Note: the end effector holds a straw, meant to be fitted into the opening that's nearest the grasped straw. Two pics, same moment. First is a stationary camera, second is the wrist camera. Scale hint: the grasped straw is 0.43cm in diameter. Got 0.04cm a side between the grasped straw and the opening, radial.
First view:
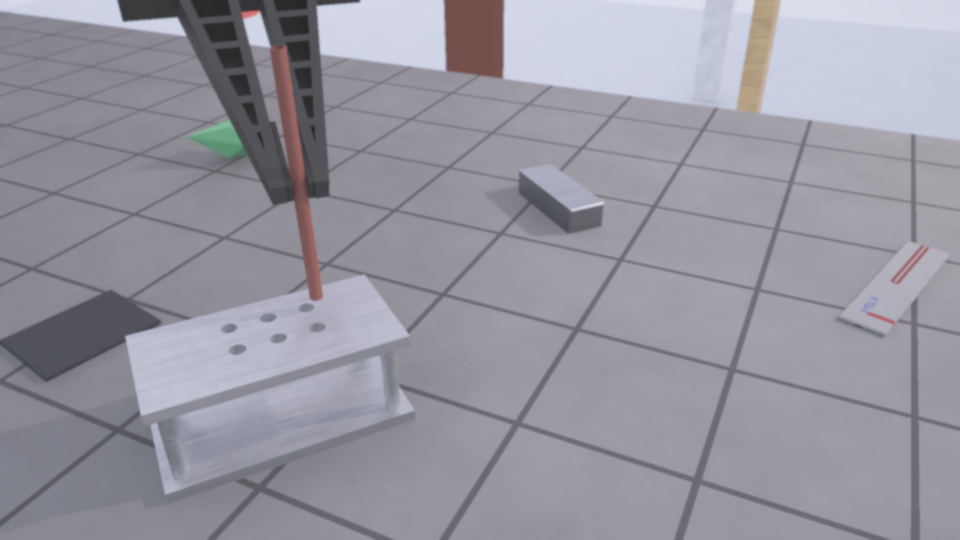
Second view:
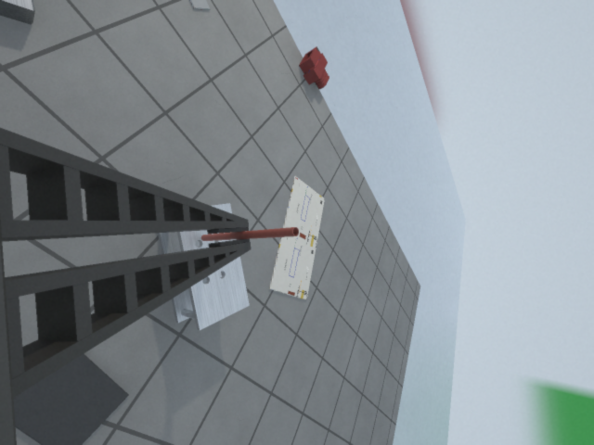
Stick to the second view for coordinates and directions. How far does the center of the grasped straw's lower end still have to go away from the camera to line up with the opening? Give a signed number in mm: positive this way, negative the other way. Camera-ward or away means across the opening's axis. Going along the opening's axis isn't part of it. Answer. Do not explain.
-2
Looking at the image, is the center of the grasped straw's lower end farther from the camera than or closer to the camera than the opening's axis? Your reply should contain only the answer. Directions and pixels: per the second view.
Farther
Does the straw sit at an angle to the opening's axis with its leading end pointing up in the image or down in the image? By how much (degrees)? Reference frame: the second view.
Up, 1 degree
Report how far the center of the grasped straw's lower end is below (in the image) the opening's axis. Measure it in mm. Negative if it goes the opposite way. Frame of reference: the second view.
-4
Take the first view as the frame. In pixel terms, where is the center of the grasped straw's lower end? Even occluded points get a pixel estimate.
(316, 297)
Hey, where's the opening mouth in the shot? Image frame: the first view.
(306, 307)
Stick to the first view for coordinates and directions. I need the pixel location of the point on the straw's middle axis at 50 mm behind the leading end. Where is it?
(293, 152)
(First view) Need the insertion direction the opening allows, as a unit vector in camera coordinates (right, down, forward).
[0.01, 0.86, 0.51]
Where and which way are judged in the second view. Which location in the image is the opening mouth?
(199, 243)
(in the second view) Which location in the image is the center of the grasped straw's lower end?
(204, 237)
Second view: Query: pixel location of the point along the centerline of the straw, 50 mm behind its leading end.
(253, 234)
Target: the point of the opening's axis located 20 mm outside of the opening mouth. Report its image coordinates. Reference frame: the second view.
(215, 242)
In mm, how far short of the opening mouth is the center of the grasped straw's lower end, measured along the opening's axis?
4 mm
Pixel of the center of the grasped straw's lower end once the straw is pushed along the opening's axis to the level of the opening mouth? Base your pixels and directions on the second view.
(200, 238)
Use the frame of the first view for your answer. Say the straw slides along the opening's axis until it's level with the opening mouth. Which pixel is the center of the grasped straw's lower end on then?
(318, 308)
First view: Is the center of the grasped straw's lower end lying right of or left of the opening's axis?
Right
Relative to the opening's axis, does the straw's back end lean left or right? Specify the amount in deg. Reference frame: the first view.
Left, 1 degree
